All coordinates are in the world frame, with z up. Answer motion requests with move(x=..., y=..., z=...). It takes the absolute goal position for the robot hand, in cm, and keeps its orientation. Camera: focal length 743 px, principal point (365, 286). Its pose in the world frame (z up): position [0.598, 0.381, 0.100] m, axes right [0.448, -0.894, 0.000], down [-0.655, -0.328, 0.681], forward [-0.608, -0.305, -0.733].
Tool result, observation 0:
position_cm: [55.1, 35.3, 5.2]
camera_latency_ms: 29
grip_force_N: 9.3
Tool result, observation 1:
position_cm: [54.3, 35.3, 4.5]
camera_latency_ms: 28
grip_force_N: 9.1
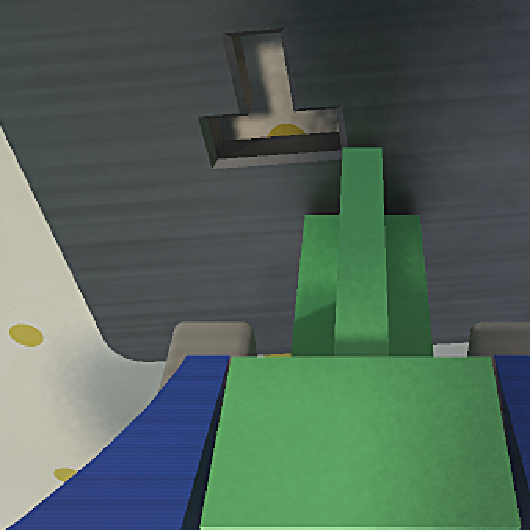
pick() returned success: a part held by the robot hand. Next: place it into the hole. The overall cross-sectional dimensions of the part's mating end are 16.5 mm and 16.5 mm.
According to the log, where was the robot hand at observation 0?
[55.1, 35.3, 5.2]
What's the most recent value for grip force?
9.1 N
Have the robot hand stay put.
move(x=54.3, y=35.3, z=4.5)
